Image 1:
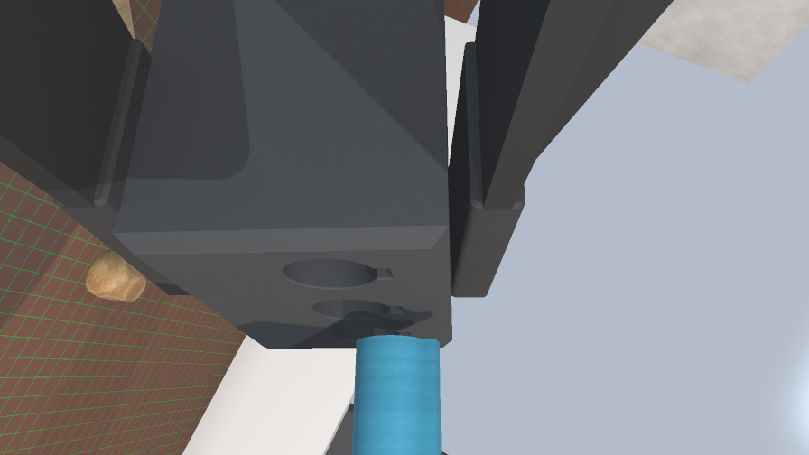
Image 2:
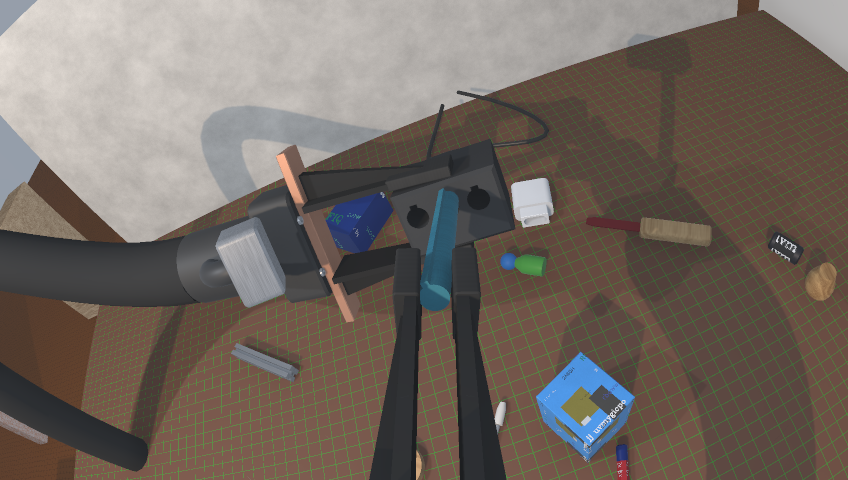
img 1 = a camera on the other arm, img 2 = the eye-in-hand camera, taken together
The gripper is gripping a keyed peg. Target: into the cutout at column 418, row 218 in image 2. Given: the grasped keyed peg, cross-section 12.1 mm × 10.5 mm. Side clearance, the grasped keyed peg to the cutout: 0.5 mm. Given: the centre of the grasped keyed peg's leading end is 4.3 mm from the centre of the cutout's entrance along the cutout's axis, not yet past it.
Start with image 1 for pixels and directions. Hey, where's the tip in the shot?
[391, 343]

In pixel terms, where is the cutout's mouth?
[330, 275]

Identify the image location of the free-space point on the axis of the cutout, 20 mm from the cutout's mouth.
[319, 448]

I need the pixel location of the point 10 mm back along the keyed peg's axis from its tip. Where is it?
[390, 413]

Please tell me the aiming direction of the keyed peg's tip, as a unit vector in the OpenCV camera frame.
[0.01, -0.92, 0.39]

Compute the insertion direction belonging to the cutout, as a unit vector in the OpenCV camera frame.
[0.01, -0.92, 0.39]

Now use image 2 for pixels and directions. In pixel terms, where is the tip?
[448, 200]

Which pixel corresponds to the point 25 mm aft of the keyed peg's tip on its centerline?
[445, 221]

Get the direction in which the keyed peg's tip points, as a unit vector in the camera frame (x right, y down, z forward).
[0.10, -0.44, 0.89]

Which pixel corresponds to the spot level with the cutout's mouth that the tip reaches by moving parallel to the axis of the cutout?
[448, 197]

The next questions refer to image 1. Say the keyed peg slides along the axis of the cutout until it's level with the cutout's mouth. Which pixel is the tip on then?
[392, 314]

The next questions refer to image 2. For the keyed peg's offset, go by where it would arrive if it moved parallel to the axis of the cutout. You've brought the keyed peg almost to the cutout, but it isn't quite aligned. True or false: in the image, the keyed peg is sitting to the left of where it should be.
False

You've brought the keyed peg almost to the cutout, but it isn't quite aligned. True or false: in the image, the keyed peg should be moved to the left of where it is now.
True

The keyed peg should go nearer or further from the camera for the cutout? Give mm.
Further, 15 mm.

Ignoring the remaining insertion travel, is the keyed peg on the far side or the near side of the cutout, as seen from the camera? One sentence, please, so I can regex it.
It is on the near side.

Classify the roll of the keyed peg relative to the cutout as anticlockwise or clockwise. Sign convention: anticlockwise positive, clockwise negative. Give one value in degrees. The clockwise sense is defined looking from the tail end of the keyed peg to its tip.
10
